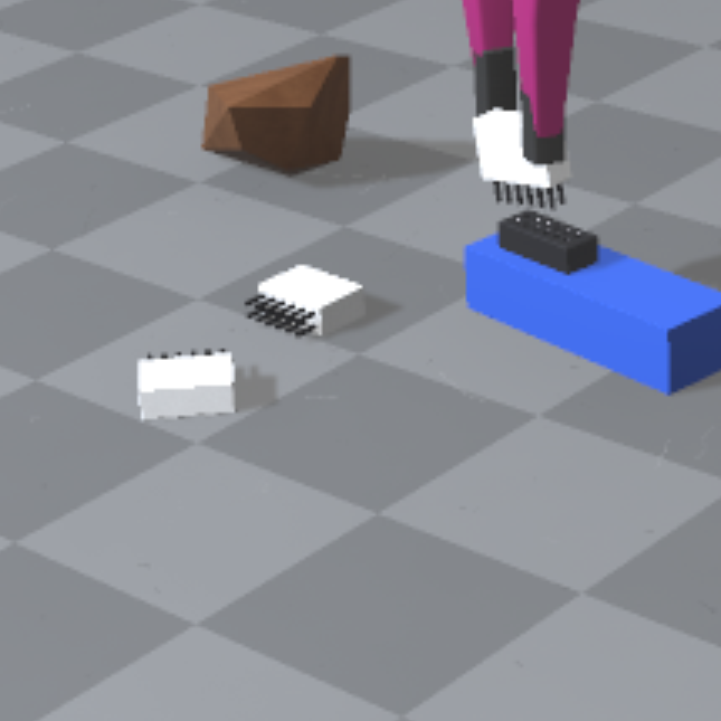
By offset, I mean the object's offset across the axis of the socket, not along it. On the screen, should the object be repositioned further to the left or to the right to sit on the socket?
It should be repositioned further to the right.

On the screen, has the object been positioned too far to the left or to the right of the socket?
It has been positioned too far to the left.

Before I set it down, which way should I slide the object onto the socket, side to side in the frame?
Right

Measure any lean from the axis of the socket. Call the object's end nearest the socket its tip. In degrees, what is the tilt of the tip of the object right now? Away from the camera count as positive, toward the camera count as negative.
-4°

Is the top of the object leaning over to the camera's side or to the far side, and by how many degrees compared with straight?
To the far side, 4 degrees.

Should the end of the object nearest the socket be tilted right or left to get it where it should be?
left

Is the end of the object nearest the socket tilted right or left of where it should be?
right

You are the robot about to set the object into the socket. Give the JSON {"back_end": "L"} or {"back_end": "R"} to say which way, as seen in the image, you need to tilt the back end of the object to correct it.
{"back_end": "R"}

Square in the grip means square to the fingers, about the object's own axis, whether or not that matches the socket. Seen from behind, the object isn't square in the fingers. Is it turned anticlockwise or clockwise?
anticlockwise

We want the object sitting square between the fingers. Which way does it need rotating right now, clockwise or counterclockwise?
It needs rotating clockwise, by 27°.

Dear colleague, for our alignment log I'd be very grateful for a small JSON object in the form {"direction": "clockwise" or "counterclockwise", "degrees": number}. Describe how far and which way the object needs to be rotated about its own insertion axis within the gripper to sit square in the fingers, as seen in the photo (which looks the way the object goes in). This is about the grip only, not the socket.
{"direction": "clockwise", "degrees": 27}
